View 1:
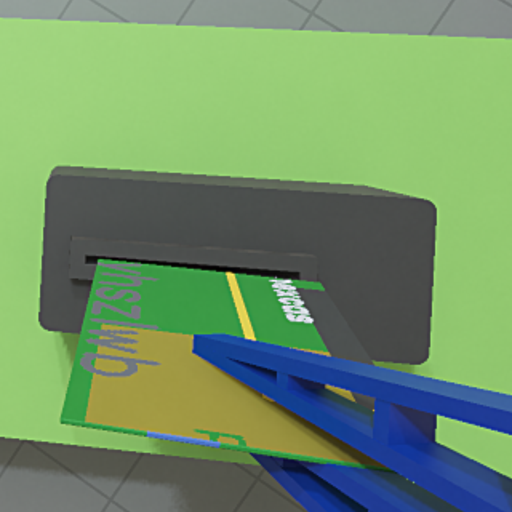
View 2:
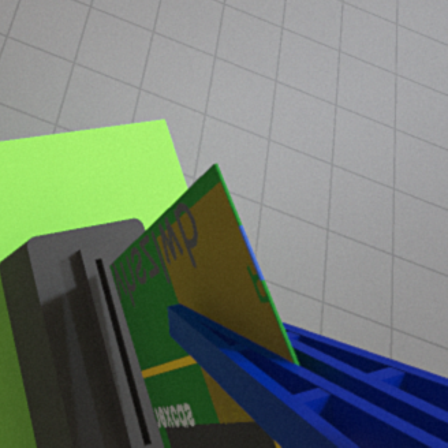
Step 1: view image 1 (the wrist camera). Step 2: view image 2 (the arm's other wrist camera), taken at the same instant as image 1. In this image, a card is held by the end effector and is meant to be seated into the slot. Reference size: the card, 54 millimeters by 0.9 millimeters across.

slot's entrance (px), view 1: (190, 268)
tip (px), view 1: (205, 272)
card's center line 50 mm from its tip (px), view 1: (223, 350)
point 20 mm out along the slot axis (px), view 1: (203, 284)
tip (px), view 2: (137, 354)
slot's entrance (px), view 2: (121, 347)
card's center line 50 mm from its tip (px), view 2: (198, 329)
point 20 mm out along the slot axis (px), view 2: (149, 343)
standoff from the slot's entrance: 8.2 mm
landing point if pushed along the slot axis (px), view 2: (126, 355)
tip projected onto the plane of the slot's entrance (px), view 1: (200, 265)
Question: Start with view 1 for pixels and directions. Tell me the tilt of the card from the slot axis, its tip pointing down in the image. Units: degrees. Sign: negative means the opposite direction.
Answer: -6
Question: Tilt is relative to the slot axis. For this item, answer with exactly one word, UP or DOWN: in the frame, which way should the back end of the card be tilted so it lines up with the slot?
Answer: UP
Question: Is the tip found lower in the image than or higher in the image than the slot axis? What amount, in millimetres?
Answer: higher, 0.6 mm
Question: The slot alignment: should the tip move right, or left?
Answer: left
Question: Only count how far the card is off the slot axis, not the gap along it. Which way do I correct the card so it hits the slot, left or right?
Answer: left
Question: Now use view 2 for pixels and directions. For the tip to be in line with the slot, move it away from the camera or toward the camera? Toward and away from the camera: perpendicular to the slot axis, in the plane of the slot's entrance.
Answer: toward
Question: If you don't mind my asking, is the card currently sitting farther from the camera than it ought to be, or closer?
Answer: farther
